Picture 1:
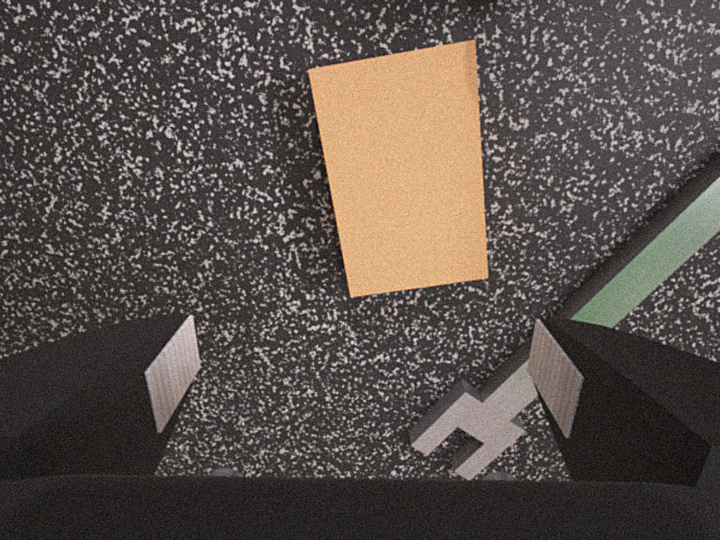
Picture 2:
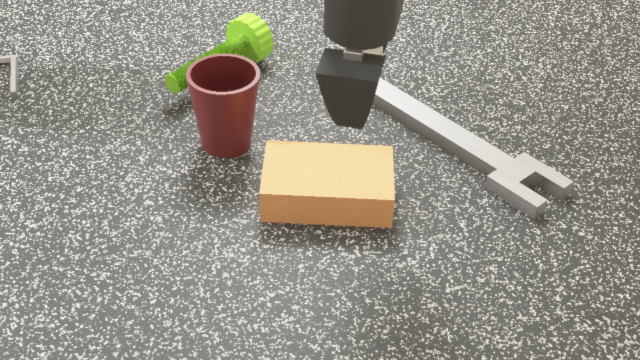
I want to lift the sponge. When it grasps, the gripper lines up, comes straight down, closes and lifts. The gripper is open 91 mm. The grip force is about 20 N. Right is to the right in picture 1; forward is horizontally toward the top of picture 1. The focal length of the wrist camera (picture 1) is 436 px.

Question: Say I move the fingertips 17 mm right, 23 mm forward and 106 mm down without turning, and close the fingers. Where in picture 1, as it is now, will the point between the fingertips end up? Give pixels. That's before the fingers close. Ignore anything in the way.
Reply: (401, 183)

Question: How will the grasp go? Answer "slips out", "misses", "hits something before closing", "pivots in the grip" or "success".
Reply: success

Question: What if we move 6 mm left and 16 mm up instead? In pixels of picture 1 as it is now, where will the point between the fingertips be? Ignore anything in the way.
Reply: (340, 378)

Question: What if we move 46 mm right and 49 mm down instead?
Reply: (485, 274)
